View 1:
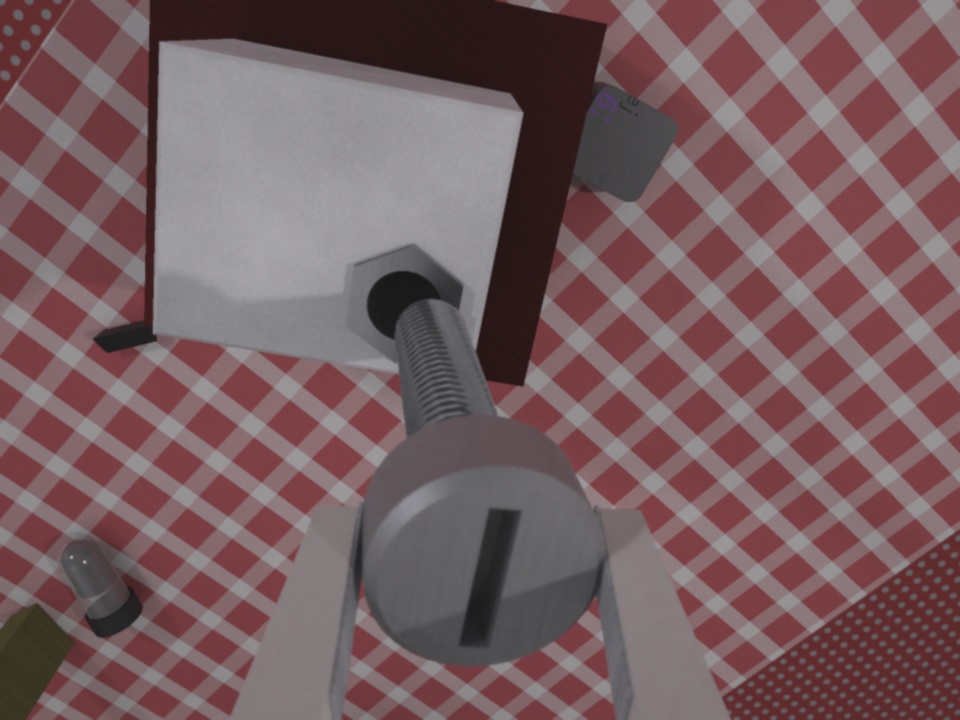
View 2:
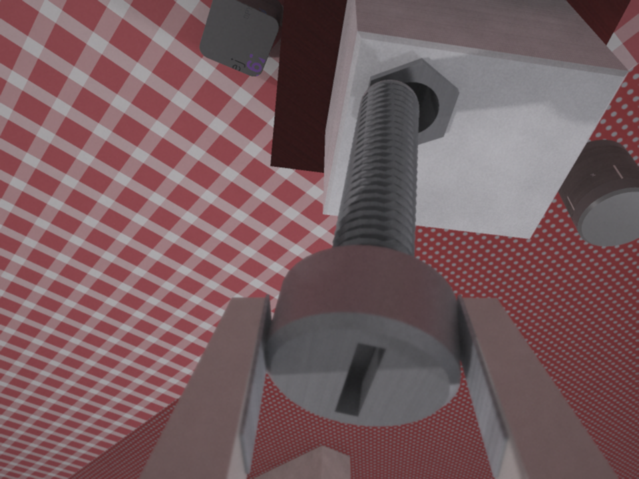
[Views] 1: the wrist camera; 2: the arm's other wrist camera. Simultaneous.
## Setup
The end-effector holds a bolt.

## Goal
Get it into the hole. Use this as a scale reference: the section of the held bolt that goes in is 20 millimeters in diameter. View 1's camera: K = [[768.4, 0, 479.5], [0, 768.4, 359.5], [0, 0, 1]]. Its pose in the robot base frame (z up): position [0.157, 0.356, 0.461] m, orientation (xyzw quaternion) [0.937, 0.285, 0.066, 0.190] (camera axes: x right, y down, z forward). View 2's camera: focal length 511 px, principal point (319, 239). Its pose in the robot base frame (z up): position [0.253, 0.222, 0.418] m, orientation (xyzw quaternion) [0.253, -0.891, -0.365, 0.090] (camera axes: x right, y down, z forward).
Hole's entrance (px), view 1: (404, 306)
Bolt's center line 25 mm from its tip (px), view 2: (384, 147)
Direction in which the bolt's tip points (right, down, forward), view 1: [-0.14, -0.40, 0.91]
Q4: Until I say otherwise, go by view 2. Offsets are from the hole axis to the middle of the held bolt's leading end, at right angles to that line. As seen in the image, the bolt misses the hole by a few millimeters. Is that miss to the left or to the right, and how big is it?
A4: To the left, 6.2 mm
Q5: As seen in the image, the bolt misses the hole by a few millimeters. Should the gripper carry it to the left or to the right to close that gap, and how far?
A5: To the right, 6.2 mm
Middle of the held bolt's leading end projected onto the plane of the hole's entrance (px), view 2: (388, 97)
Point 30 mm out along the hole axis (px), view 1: (394, 347)
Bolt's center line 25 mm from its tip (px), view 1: (438, 368)
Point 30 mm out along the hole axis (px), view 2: (418, 159)
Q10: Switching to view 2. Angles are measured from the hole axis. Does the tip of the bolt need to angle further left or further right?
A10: Further left
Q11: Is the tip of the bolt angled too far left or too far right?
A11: Too far right
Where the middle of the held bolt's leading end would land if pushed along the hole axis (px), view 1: (431, 323)
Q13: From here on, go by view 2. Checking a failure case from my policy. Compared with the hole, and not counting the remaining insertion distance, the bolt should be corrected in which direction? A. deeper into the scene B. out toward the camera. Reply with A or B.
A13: A
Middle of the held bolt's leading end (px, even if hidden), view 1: (430, 331)
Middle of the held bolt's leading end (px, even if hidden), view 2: (389, 105)
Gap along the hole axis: 5.9 mm
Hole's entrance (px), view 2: (408, 109)
